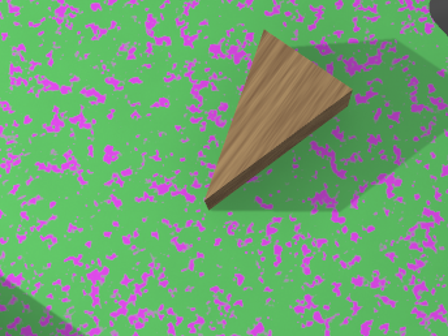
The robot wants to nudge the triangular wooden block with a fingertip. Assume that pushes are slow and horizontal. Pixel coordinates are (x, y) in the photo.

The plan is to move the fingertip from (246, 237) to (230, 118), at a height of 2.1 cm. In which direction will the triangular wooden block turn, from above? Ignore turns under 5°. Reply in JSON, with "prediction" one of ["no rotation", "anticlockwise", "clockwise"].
{"prediction": "clockwise"}
